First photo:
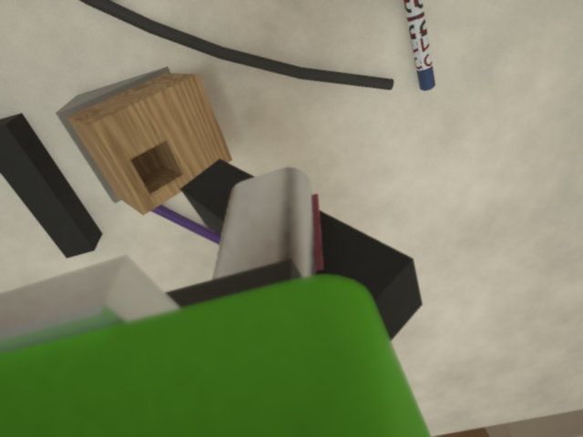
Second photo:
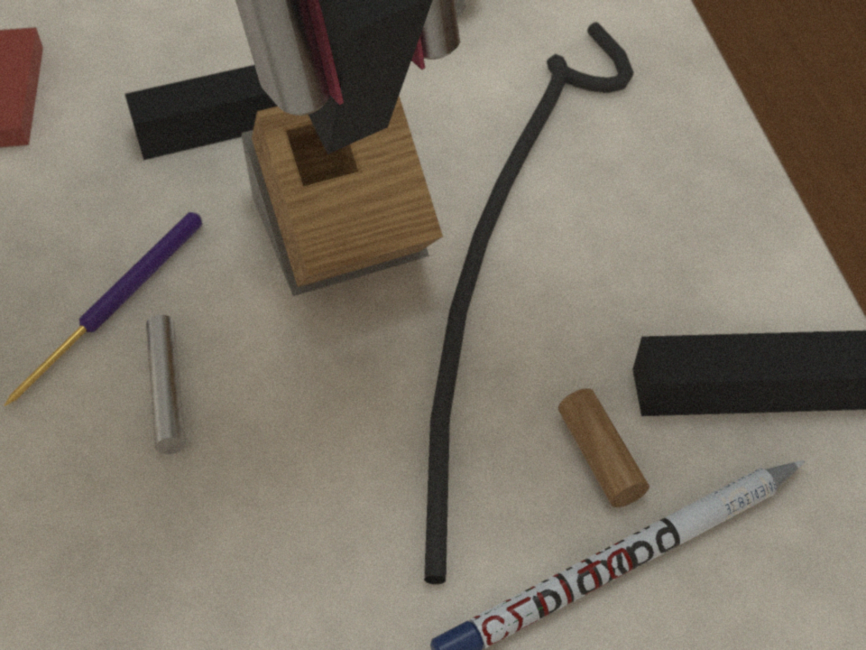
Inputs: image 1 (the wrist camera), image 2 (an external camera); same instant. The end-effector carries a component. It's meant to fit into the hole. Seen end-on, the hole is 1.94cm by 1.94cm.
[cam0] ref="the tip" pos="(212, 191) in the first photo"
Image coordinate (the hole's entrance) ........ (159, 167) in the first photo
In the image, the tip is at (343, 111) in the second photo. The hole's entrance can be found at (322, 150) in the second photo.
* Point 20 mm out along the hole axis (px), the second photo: (330, 136)
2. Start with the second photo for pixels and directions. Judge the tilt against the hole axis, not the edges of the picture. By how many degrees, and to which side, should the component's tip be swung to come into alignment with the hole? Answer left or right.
4.0 degrees, left
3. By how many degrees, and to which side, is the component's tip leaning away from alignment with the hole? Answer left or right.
4.0 degrees, right
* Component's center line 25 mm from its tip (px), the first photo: (246, 214)
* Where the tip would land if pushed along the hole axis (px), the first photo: (159, 167)
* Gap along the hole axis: 50 mm
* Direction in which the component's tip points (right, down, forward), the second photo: [-0.15, 0.12, 0.98]
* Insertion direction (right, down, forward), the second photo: [-0.22, 0.07, 0.97]
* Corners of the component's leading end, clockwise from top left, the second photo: (298, 94), (358, 68), (387, 127), (327, 154)
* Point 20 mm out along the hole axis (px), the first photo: (177, 176)
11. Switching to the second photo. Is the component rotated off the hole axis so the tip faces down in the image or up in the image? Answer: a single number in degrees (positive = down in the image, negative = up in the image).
+3.3
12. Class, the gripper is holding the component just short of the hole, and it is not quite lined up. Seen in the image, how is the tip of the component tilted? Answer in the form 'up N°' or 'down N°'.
down 3.3°
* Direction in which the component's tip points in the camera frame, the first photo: [-0.62, -0.36, 0.70]
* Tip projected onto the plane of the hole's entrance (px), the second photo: (322, 150)
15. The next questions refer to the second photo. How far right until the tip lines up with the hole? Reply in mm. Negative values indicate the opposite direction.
0
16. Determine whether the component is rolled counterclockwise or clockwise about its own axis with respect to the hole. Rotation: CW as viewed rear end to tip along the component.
Counterclockwise
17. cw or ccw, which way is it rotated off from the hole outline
ccw
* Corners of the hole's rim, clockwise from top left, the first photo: (131, 160), (167, 140), (184, 174), (150, 194)
